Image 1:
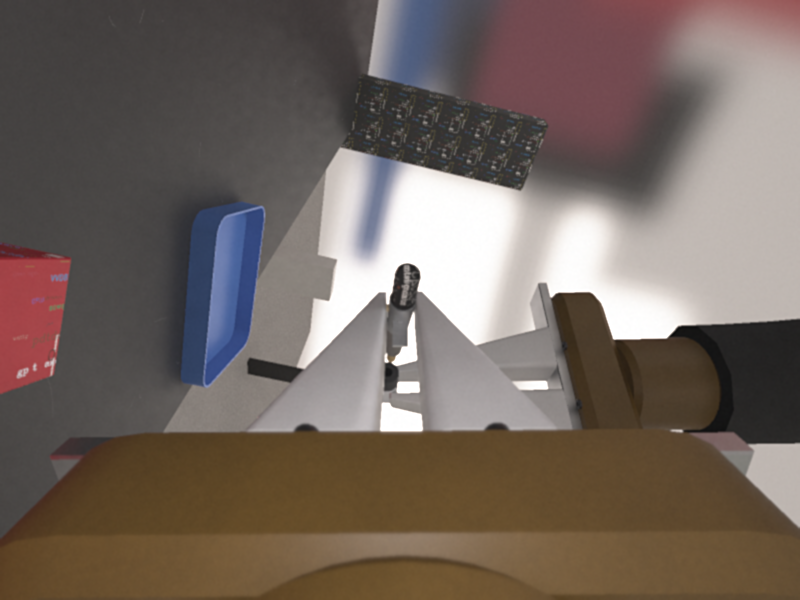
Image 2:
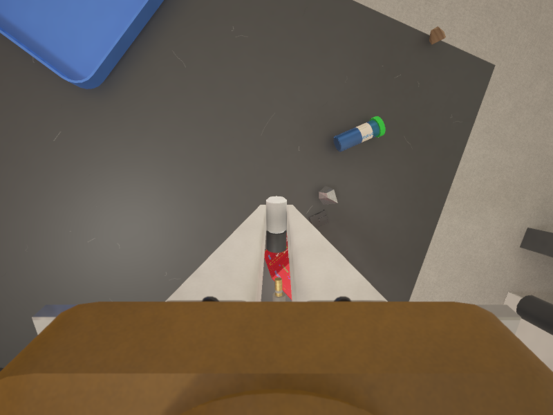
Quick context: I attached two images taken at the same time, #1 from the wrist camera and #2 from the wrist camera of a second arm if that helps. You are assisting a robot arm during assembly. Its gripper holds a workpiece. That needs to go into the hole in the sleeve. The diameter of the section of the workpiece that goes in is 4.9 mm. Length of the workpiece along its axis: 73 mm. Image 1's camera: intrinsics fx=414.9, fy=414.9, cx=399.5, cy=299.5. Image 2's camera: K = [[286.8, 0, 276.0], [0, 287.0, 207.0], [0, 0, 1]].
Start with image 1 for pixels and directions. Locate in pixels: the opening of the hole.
[387, 372]

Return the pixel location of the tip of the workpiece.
[391, 358]

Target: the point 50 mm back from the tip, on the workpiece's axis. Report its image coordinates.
[401, 307]

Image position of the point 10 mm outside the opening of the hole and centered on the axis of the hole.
[387, 364]

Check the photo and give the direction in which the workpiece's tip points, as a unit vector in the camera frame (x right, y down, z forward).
[-0.10, 0.52, 0.85]

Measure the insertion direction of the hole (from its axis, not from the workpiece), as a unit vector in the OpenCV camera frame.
[-0.04, 0.55, 0.83]

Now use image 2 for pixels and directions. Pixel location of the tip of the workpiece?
[278, 278]

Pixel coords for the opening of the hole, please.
[276, 248]

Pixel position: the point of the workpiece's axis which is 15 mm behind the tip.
[279, 300]

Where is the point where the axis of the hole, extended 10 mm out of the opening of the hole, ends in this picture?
[276, 263]

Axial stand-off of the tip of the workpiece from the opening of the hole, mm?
20 mm

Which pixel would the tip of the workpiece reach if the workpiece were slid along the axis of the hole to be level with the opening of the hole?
[278, 249]

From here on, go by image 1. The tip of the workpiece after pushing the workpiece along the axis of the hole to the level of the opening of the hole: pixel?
[390, 374]

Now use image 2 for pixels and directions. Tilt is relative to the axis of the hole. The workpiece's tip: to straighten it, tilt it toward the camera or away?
Toward, by 4°.

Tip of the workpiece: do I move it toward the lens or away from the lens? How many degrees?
Toward the lens, 4°

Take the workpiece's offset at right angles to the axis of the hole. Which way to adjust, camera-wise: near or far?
Far.

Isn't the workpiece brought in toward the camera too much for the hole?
Yes
